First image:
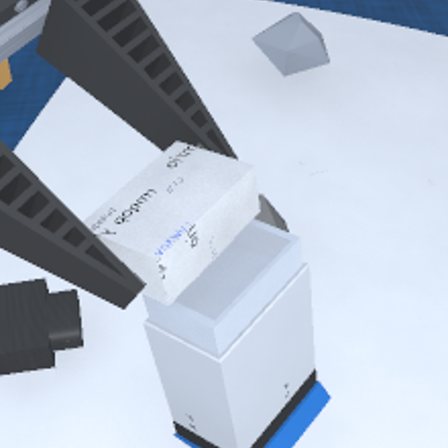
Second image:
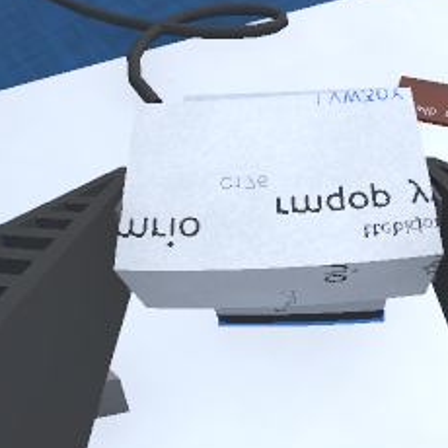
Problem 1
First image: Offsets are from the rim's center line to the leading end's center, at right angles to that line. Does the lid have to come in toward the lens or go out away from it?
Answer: in

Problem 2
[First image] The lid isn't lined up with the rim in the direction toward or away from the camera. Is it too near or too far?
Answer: Too far

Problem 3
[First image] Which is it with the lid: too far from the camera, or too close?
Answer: Too far from the camera, 14.3 mm.

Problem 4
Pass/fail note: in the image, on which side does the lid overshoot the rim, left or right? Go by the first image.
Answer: Left

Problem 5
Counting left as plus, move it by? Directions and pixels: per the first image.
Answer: -12.6 mm

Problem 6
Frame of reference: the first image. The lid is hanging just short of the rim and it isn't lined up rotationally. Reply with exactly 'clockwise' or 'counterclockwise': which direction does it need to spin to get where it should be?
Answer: clockwise

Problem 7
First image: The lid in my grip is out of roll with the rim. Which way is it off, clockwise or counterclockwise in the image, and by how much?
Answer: Counterclockwise, by 2°.

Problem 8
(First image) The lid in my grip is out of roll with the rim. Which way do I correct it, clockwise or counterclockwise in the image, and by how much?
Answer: Clockwise, by 2°.
